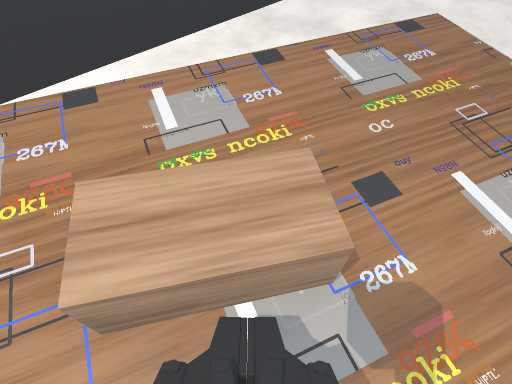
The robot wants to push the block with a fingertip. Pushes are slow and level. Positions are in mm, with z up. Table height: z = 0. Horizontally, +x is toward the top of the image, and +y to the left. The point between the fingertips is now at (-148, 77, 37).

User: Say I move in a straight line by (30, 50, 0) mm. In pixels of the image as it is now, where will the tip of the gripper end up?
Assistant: (137, 266)

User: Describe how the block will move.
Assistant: It slides, and turns clockwise by about 20° (seen from above).

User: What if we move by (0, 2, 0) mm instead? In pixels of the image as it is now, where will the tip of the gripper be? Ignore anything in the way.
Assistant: (242, 339)

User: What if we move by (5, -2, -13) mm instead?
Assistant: (252, 334)
